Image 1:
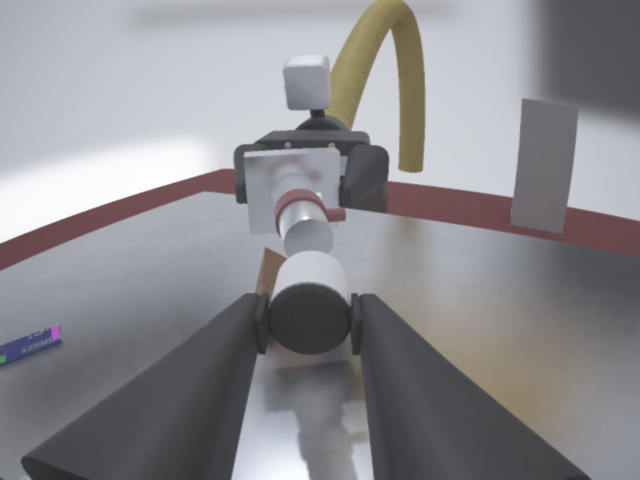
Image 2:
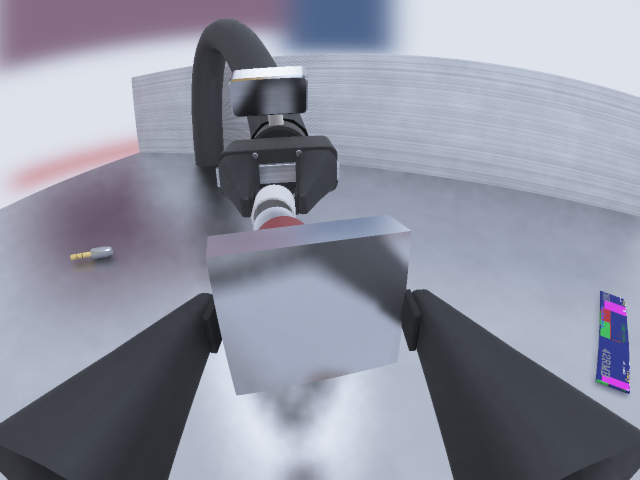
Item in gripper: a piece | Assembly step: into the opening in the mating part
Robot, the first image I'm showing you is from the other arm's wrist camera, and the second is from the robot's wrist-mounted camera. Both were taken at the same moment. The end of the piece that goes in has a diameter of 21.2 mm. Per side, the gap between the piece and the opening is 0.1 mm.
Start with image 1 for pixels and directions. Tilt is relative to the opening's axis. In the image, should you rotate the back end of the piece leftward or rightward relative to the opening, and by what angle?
Rightward, 11°

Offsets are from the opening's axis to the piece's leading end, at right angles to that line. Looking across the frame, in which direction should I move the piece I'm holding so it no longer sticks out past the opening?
To the right.

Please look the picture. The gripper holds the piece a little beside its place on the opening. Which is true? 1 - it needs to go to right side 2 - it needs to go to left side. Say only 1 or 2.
1

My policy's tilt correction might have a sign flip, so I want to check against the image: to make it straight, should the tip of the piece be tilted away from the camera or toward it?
The tip should be tilted toward the camera.

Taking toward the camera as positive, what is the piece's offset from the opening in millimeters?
4.7 mm
